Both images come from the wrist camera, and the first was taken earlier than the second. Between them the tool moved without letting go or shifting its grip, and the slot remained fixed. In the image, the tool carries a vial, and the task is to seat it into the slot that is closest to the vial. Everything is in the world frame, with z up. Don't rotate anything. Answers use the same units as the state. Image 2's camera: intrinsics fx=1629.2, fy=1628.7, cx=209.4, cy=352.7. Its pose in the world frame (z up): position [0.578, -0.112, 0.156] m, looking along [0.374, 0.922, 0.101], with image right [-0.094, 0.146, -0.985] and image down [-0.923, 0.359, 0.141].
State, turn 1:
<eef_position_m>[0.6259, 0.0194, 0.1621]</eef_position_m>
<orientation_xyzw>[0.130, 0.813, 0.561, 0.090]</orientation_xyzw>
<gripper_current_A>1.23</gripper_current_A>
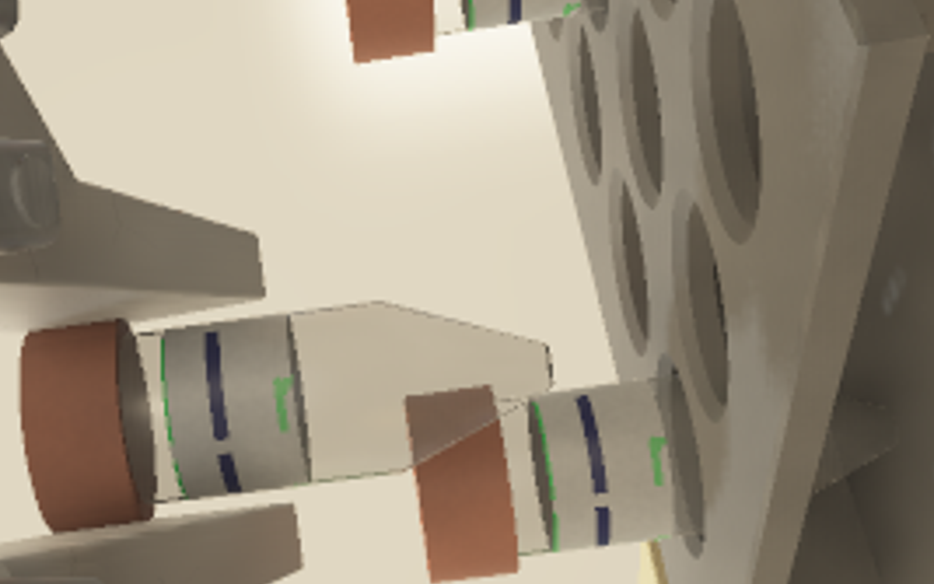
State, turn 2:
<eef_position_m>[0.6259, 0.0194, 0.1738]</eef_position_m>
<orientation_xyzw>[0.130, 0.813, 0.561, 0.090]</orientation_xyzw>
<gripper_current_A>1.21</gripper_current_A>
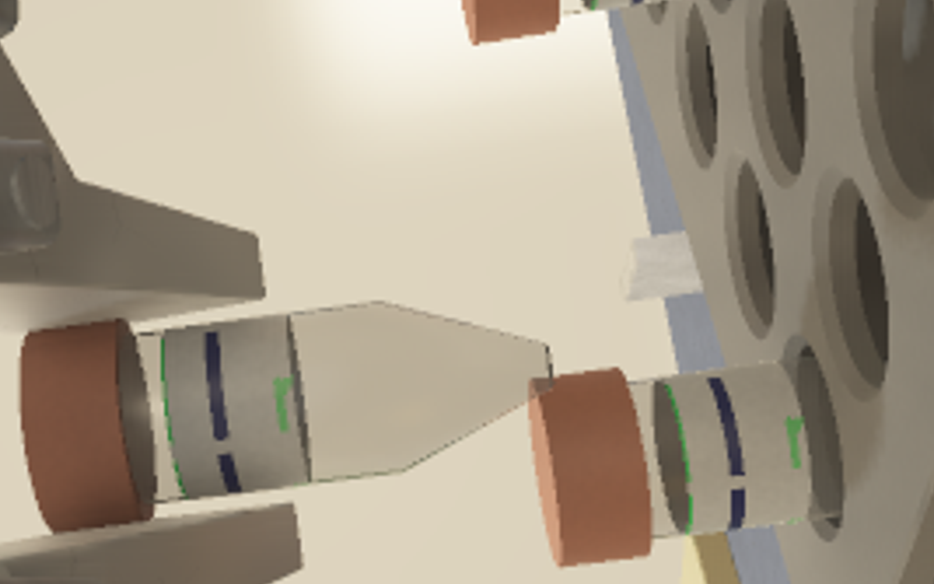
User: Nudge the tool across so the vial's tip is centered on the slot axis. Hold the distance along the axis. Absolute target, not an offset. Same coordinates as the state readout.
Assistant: [0.6278, 0.0156, 0.1738]

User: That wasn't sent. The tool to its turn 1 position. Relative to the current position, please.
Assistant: [0.0000, 0.0000, -0.0117]
